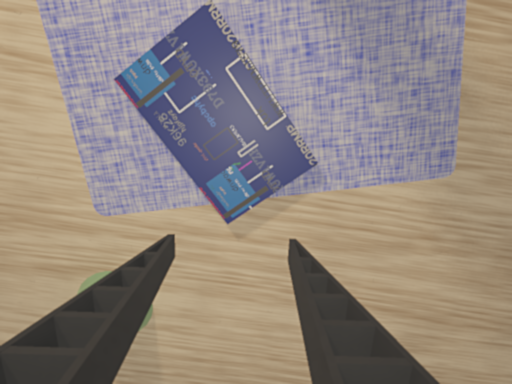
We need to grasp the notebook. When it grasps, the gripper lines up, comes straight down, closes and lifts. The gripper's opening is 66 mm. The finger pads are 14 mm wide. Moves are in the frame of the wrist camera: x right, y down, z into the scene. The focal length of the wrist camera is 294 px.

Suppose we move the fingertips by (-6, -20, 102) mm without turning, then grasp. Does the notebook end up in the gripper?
No
